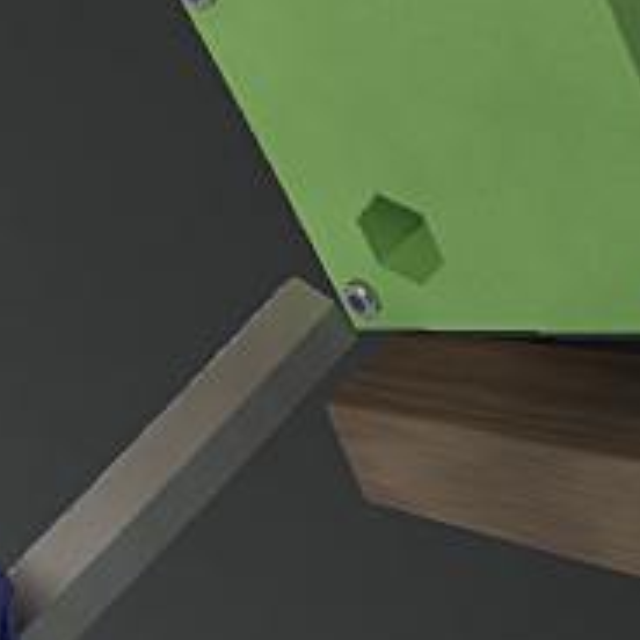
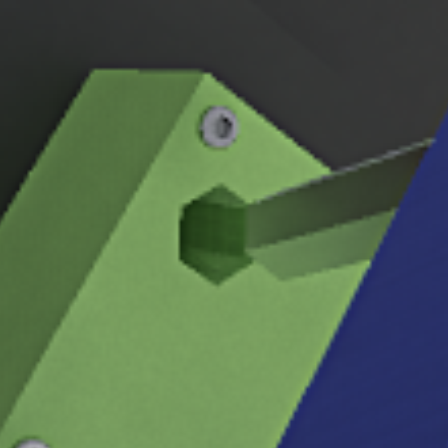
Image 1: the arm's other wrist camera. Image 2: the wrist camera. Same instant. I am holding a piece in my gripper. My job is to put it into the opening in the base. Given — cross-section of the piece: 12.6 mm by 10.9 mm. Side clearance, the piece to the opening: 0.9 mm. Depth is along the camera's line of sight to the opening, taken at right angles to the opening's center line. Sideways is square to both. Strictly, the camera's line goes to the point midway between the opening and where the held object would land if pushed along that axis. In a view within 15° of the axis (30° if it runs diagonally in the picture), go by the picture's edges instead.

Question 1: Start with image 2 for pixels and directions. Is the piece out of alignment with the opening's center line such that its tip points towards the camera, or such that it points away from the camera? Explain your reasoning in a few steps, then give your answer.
Tip at (282, 234)
20 mm back along its center line: (363, 211)
If it were straight, that would be at (374, 249)
The difference has a component of 13.8 px towards the camera
At about 6.64 px/mm, that's 13.8 / 6.64 = 2.1 mm
Its rear end leans asin(2.1 / 20) = 6° that way, so its tip points away from the camera
Answer: Away
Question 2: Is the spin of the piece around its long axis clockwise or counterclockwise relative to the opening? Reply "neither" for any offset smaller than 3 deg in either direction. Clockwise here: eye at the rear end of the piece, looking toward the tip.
Clockwise
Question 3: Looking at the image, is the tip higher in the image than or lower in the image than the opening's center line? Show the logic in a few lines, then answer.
Tip at (282, 234), opening at (218, 234)
Gap along the axis ≈ 15.7 mm
Pushed straight in, it lands at (221, 223)
Its miss has a component of 11.4 px up in the image
Scale that way ≈ 7.07 px/mm
Offset = 11.4 / 7.07 = 1.6 mm
Answer: Higher
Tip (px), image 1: (319, 311)
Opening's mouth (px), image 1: (399, 240)
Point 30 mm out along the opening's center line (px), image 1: (250, 375)
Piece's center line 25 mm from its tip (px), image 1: (186, 454)
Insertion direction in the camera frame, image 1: [0.73, -0.56, 0.39]
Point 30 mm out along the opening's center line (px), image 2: (344, 258)
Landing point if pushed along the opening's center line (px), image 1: (393, 244)
